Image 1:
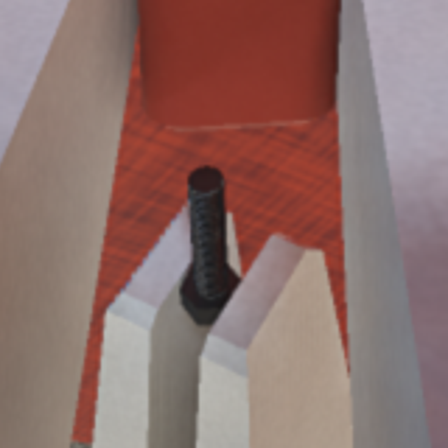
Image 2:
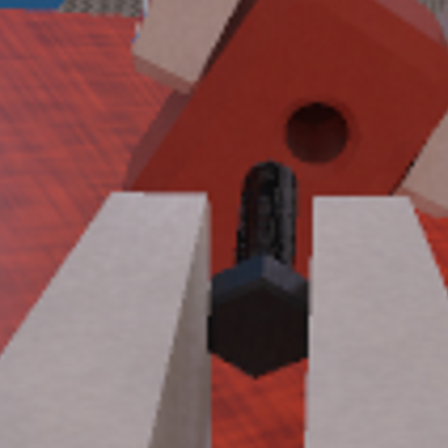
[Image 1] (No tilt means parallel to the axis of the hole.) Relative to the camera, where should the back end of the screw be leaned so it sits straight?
Toward the camera

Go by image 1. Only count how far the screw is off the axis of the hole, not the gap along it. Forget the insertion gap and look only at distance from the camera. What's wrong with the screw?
Too far from the camera.

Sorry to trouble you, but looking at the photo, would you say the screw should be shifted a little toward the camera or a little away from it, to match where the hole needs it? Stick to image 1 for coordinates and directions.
toward

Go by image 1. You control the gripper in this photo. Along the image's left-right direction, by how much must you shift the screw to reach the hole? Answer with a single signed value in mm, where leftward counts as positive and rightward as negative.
-3.8 mm
